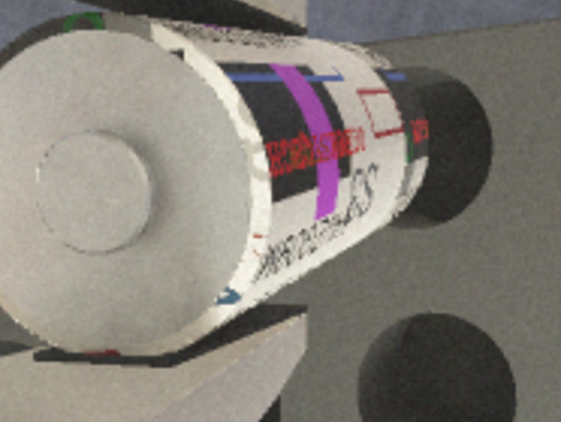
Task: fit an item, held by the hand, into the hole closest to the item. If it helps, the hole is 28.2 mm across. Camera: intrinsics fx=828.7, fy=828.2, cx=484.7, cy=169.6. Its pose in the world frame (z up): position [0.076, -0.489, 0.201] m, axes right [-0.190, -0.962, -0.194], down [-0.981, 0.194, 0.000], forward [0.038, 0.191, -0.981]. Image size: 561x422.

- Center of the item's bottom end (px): [333, 141]
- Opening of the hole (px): [412, 147]
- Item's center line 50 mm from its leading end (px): [101, 191]
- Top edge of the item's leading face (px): [339, 42]
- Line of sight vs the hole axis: 16 deg
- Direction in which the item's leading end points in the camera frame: [0.16, -0.11, 0.98]
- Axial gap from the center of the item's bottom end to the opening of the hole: 3.31 cm
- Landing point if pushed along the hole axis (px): [406, 147]
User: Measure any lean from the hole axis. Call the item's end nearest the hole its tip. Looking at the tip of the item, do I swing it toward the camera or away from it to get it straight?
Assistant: Toward
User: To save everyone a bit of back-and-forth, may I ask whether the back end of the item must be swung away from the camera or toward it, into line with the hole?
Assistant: Away
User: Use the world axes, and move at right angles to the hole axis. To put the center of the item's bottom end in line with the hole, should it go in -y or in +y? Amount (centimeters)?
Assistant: -y, 0.11 cm
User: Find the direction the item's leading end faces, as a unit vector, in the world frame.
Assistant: [0.11, 0.01, -0.99]
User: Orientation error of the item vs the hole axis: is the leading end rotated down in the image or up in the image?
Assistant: Up
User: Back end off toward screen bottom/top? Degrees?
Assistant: Toward screen bottom, 6°
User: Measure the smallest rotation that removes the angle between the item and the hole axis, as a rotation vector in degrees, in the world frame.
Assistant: [-1, 6, 0]
